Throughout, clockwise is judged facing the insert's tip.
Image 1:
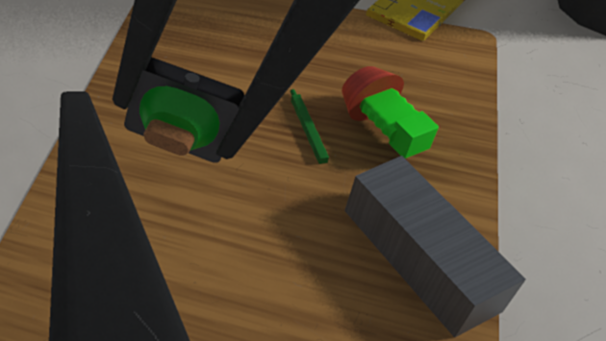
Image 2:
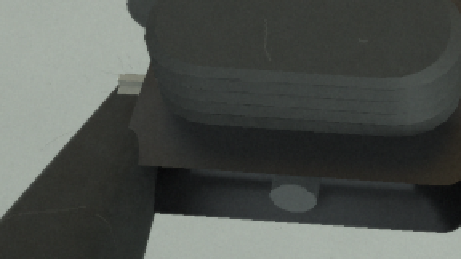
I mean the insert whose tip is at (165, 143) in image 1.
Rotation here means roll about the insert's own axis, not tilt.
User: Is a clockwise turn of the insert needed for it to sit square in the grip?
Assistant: yes
